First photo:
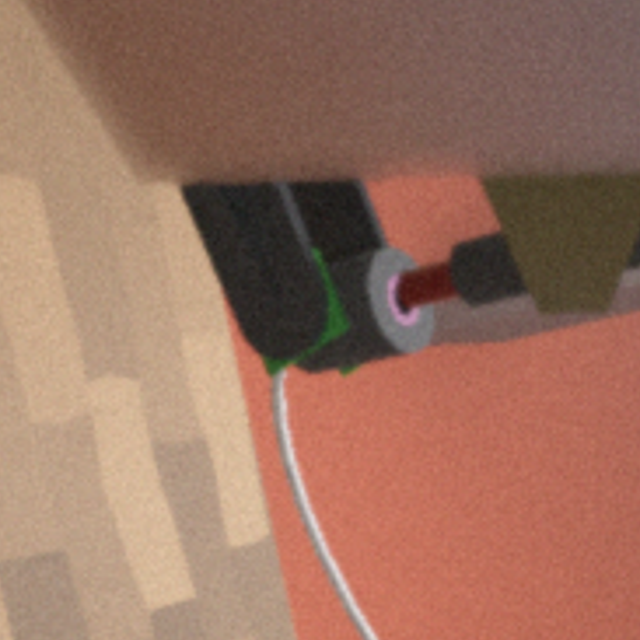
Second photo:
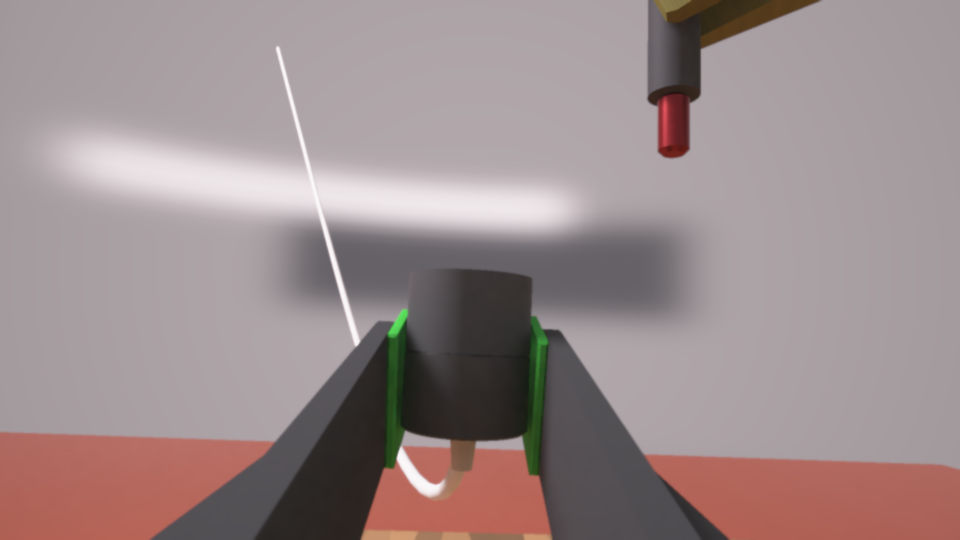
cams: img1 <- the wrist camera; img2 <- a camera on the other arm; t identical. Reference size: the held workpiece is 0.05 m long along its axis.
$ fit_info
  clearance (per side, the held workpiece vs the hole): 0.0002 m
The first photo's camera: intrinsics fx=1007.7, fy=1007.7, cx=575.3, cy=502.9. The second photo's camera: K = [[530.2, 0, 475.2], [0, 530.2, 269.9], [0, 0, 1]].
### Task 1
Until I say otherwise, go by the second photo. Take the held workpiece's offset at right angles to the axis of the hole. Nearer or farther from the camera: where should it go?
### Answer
nearer

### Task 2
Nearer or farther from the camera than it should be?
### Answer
farther

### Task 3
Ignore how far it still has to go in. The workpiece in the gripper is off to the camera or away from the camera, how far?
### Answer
Away from the camera, 13 mm.

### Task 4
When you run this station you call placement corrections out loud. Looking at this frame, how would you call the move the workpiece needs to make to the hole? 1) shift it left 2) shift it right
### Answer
1

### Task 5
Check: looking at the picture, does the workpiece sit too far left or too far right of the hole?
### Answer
Too far right

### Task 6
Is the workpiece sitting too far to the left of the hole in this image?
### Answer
No
